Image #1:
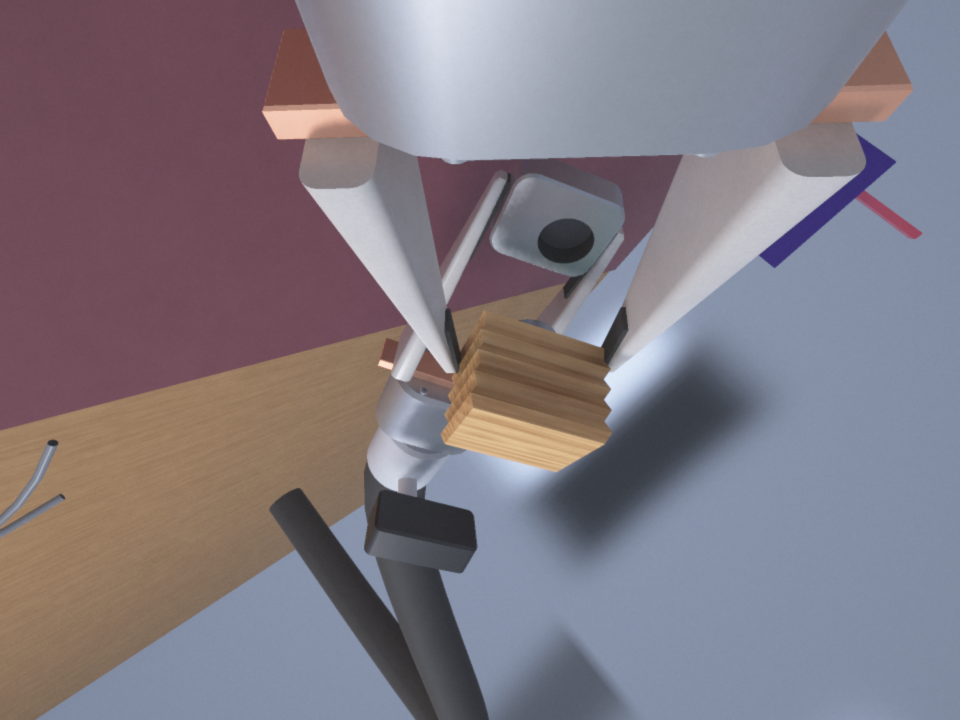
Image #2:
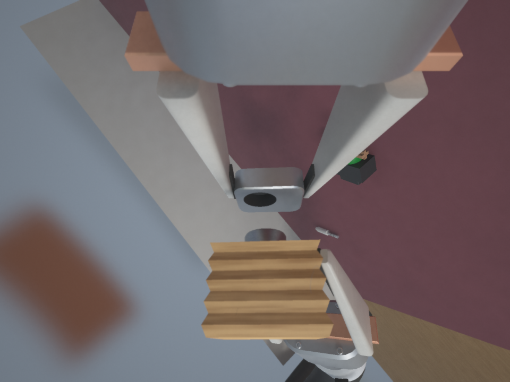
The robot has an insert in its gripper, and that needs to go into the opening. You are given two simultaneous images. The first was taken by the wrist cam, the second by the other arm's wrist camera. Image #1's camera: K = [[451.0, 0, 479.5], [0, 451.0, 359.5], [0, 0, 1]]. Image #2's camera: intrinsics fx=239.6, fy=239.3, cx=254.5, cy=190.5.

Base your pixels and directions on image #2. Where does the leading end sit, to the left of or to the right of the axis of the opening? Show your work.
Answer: Leading end at (265, 236), opening at (260, 200)
Gap along the axis ≈ 35.1 mm
Pushed straight in, it lands at (264, 182)
Its miss has a component of 4.8 px to the right
Scale that way ≈ 1.47 px/mm
Offset = 4.8 / 1.47 = 3.3 mm
=> right
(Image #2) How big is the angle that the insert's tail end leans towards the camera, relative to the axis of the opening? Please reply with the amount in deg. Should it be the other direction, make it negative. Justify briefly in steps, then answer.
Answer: If it were straight, the insert would be seen about 73° from end-on
It's seen about 68° from end-on
Its tail end leans 73 - 68 = 5° nearer to the camera, so its leading end points further from the camera
=> 5
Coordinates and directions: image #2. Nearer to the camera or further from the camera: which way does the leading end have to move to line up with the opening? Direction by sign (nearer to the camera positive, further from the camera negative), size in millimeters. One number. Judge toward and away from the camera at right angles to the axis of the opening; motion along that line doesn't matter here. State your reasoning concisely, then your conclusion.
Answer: Image #2: leading end at (265, 236), opening at (260, 200)
Image #1: leading end at (530, 335), opening at (565, 242)
Let g be the gap along the axis, d the offset away from image #2's camera, and s the offset to the right in image #2
s ≈ 3.3 mm
In image #2 it looks 20.6 mm out along the axis: 0.9 g + 0.44 d = 20.6
In image #1 it looks 37.4 mm out along the axis: 0.62 g - 0.67 d - 0.41 s = 37.4
Solving: g = 35.2 mm, d = -25.2 mm
=> -25.2
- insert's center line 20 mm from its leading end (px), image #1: (526, 375)
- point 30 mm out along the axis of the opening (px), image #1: (567, 291)
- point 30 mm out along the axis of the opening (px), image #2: (260, 240)
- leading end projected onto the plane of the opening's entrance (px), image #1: (532, 278)
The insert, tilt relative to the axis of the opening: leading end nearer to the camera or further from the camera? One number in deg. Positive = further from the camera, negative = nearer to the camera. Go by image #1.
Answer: -4
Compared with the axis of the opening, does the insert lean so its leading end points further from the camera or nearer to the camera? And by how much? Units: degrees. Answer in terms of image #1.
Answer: 4 degrees nearer
